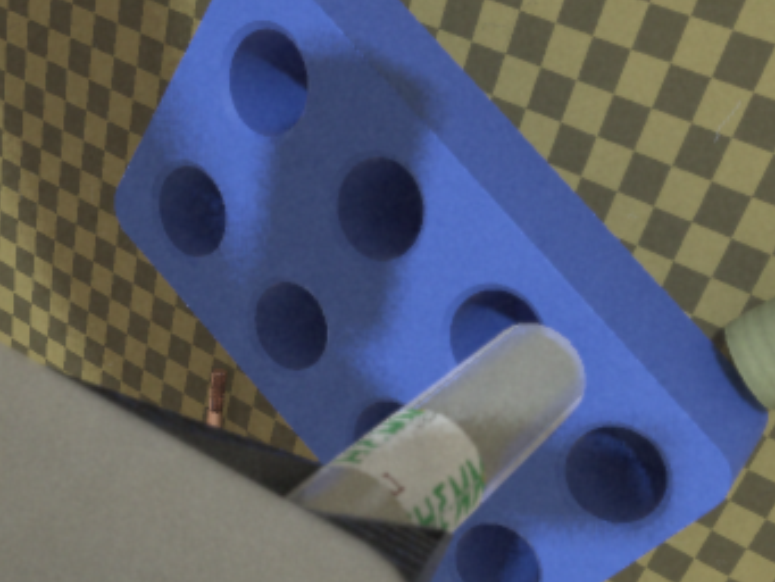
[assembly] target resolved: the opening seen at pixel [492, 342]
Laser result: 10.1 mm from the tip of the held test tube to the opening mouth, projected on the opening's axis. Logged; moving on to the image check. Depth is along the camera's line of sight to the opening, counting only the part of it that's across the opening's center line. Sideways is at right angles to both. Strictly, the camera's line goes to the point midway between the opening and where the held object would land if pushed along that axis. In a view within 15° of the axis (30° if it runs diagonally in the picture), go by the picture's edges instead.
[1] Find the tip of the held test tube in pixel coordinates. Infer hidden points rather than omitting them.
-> (536, 372)
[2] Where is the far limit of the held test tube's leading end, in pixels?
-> (502, 391)
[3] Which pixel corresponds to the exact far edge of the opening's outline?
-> (454, 366)
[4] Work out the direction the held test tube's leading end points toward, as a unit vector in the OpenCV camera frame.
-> [0.57, -0.47, 0.68]
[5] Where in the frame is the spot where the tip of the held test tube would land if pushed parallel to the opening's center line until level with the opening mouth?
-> (551, 362)
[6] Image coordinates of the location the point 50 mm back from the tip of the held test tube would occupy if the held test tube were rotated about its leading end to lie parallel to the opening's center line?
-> (446, 433)
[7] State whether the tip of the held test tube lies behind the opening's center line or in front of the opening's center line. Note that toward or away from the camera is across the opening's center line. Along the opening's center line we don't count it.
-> In front
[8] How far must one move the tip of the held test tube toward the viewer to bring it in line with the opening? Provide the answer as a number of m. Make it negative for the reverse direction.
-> -0.0114
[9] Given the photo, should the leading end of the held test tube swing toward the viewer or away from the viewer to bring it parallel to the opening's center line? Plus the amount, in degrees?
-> Away, 7°
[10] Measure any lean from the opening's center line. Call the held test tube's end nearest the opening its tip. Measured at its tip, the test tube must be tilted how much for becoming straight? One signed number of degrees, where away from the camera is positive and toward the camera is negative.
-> +7°
